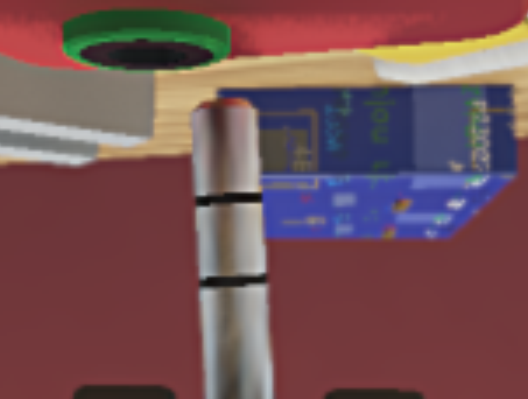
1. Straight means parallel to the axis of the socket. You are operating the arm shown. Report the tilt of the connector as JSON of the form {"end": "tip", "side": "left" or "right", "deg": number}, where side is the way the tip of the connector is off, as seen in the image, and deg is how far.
{"end": "tip", "side": "left", "deg": 2.5}

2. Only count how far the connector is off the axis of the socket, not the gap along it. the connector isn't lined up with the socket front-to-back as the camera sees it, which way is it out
back, away from the camera

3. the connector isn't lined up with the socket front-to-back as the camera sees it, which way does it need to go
forward, toward the camera

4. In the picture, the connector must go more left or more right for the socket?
More left

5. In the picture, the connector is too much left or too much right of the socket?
Too much right

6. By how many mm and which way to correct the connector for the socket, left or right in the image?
6.9 mm left
